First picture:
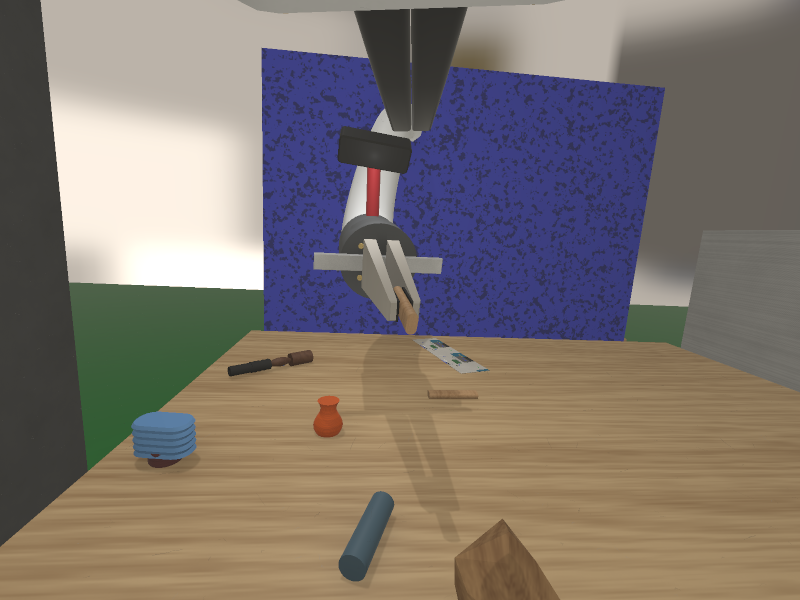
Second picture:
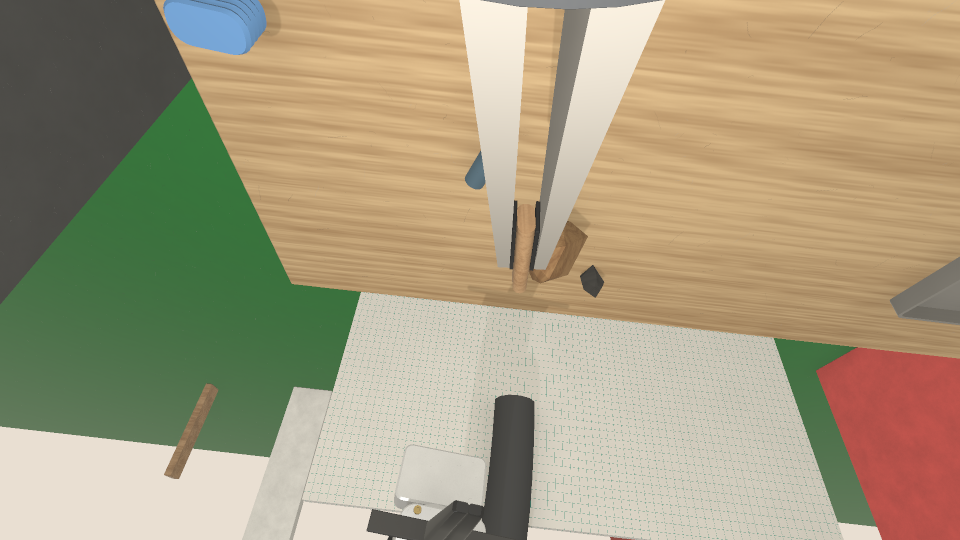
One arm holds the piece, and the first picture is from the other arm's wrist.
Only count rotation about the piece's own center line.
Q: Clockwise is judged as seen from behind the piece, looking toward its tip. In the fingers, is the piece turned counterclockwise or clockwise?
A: Counterclockwise
